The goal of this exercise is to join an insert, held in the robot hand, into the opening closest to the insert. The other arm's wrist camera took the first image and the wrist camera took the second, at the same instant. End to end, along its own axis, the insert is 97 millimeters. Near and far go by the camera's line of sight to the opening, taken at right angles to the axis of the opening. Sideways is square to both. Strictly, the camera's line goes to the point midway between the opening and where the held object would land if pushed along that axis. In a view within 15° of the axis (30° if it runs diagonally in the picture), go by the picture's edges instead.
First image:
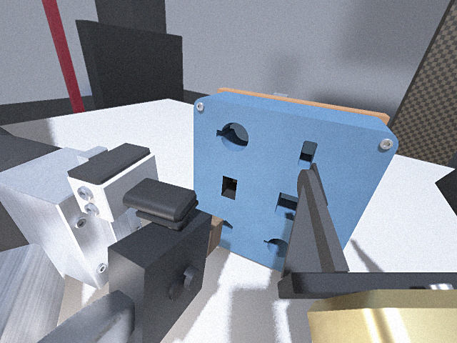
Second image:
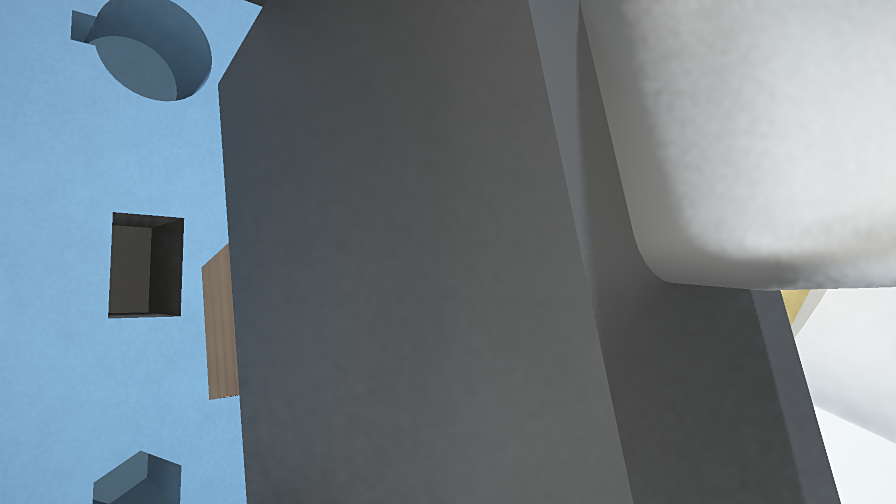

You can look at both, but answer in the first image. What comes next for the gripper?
Swing the insert's rear end 8 degrees right and 10 degrees away from the camera, pivoting on its tip. Move the insert 8.5 mm left and 6.6 mm toward the camera. Then push it straight in.
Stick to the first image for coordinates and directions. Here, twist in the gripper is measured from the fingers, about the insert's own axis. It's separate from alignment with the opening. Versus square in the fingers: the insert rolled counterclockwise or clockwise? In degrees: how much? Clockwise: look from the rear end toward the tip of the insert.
1 degree counterclockwise
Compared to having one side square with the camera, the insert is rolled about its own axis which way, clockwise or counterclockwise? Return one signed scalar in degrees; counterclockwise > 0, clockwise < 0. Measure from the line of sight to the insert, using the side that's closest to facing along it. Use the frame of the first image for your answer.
32
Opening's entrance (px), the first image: (229, 188)
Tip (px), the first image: (214, 227)
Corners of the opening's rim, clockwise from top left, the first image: (222, 175), (237, 180), (234, 200), (221, 195)
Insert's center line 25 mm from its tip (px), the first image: (190, 249)
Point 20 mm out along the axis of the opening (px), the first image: (216, 203)
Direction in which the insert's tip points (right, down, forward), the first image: [0.43, -0.22, 0.88]
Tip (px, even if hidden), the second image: (244, 329)
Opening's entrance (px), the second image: (147, 265)
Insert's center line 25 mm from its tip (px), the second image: (323, 292)
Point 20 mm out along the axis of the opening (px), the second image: (182, 262)
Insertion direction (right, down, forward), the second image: [-0.66, 0.05, 0.75]
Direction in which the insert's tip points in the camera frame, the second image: [-0.60, 0.26, 0.76]
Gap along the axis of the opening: 31.6 mm
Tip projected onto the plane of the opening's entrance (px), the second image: (176, 319)
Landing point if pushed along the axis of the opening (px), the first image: (234, 200)
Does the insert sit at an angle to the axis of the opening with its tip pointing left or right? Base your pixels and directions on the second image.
Right
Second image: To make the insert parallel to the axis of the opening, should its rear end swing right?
Yes
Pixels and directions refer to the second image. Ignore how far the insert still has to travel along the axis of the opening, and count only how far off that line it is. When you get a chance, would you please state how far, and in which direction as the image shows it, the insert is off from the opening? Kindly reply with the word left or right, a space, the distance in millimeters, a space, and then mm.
right 5.0 mm
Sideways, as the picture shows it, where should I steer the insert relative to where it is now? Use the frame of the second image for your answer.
Further left
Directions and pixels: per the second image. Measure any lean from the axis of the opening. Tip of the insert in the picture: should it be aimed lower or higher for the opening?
higher
